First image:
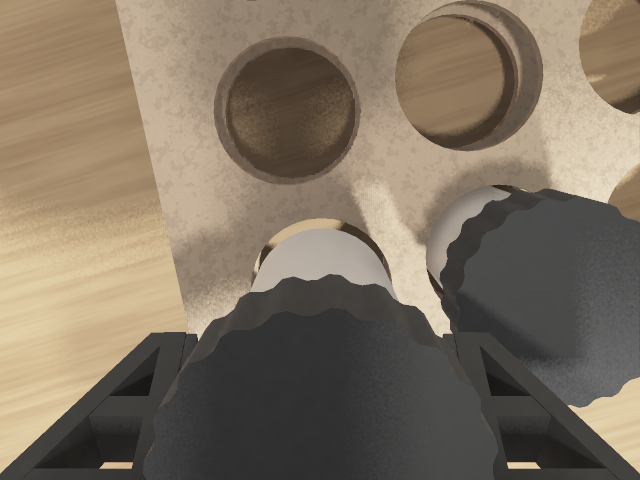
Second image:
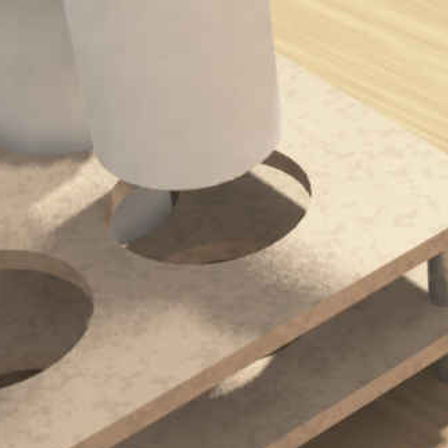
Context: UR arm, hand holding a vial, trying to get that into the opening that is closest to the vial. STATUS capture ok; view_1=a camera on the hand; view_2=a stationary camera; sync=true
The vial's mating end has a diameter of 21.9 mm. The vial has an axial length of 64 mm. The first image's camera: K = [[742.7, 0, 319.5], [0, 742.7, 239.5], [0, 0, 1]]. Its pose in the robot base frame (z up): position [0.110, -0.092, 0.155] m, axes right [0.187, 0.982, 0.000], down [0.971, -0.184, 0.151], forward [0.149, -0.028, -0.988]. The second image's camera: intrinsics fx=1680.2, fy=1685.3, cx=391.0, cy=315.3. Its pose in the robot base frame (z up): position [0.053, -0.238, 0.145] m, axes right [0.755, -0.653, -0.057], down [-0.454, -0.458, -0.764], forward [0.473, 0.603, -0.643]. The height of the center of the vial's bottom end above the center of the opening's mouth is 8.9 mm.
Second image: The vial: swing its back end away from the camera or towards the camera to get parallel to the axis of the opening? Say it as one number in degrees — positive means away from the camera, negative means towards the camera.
0
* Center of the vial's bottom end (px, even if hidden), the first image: [322, 294]
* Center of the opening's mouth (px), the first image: [321, 288]
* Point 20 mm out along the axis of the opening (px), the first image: [321, 318]
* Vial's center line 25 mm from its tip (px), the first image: [322, 337]
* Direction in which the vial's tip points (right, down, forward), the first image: [0.00, -0.15, 0.99]
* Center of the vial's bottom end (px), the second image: [189, 140]
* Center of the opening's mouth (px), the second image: [208, 200]
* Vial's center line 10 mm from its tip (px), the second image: [177, 65]
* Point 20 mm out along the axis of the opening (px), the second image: [185, 54]
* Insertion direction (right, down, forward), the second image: [0.06, 0.76, 0.64]
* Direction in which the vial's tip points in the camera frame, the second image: [0.06, 0.76, 0.64]
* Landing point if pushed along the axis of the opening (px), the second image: [199, 202]
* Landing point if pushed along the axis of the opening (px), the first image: [322, 282]
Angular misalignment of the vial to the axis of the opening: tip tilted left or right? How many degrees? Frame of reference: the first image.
0 degrees
